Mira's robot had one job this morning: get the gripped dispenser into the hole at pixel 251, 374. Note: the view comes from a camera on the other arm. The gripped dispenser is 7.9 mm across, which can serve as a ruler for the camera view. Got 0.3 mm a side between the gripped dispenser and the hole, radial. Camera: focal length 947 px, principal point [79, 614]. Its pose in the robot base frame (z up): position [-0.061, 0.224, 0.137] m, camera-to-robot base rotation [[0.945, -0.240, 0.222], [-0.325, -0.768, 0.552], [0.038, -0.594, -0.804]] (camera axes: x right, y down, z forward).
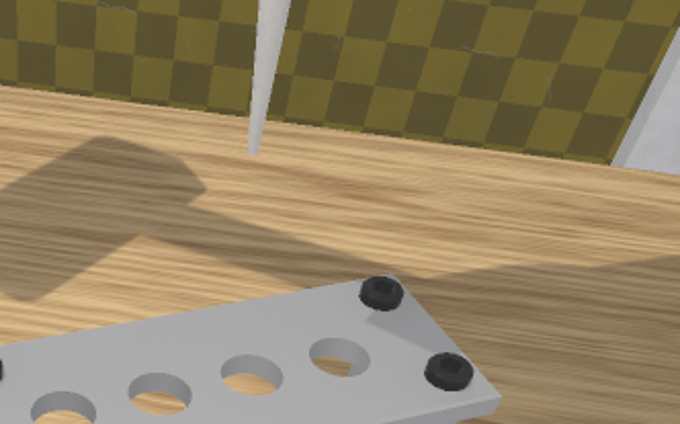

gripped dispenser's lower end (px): [252, 152]
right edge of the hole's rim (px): [283, 380]
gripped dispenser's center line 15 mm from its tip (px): [268, 45]
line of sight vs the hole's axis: 52°
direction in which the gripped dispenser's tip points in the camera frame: [0.00, 0.61, 0.79]
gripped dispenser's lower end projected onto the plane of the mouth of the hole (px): [240, 216]

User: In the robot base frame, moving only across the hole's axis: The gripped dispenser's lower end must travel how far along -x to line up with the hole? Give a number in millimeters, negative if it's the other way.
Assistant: +15.1

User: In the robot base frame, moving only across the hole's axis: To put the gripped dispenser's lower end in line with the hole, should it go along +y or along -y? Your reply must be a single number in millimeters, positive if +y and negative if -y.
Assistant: -36.3

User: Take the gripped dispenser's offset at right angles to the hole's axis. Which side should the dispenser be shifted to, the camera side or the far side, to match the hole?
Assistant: The camera side, 38.8 mm.

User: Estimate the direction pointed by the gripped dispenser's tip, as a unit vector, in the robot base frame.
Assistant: [0.03, -0.03, -1.00]

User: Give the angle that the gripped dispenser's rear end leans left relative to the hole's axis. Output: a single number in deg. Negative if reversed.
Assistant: +2

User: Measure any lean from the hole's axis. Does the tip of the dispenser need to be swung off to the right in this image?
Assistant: No.

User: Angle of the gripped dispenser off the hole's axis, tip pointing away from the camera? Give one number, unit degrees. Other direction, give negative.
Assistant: -1
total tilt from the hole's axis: 2°
